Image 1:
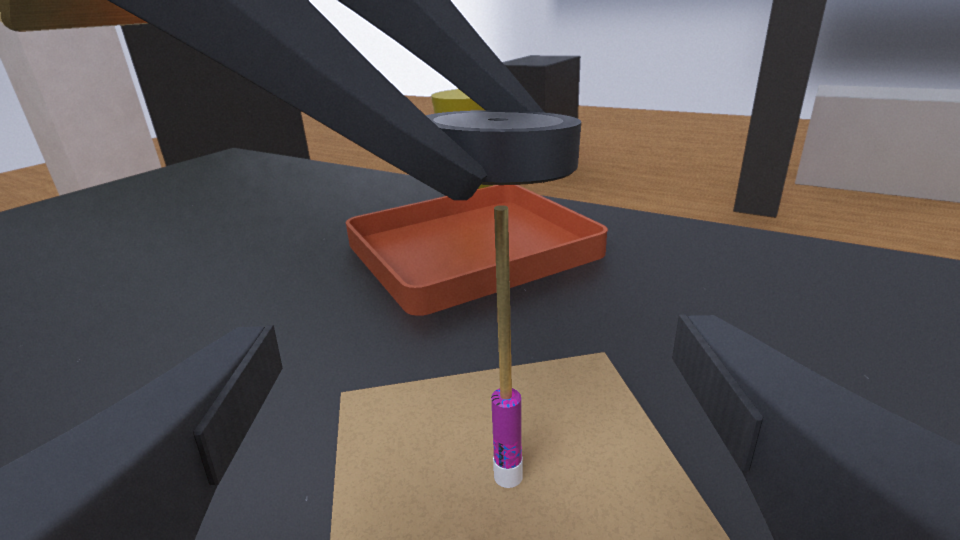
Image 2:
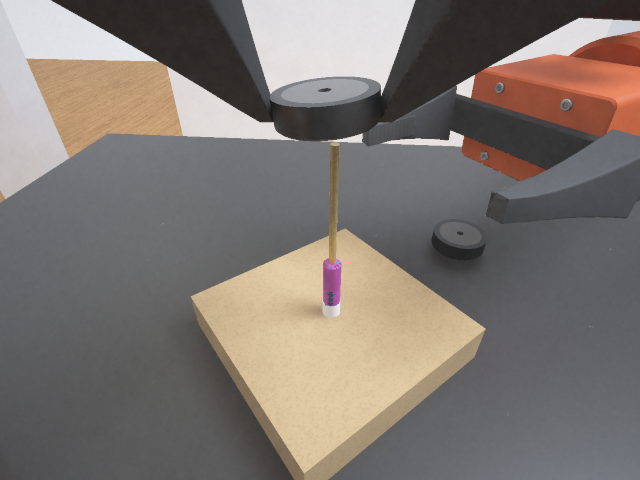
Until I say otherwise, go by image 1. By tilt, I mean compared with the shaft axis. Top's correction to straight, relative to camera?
4.5° toward the camera.
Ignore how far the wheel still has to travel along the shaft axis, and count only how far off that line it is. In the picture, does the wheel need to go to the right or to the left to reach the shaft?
It needs to go to the right.
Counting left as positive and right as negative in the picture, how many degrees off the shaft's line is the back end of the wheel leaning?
-2.7°
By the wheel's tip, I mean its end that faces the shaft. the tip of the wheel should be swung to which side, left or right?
right
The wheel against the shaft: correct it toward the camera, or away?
toward the camera
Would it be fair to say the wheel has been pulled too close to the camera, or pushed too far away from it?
pushed
